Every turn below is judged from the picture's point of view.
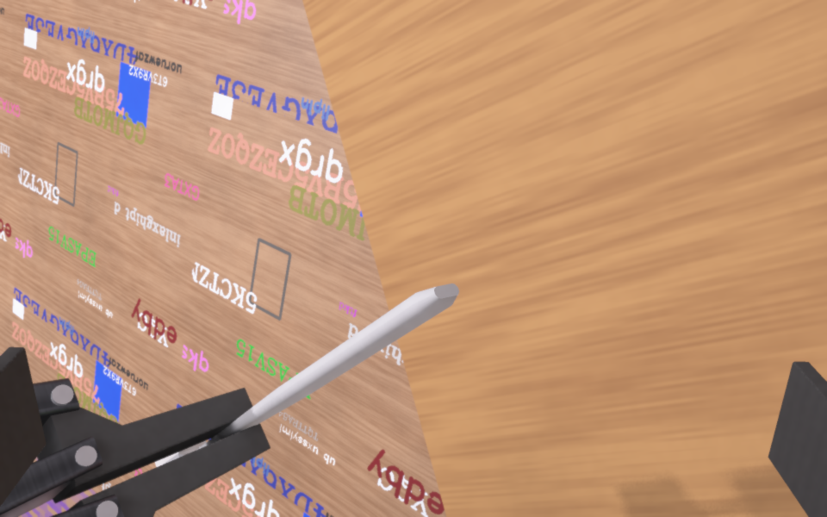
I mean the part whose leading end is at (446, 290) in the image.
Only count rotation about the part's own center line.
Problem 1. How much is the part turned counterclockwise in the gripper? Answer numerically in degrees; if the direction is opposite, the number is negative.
-6
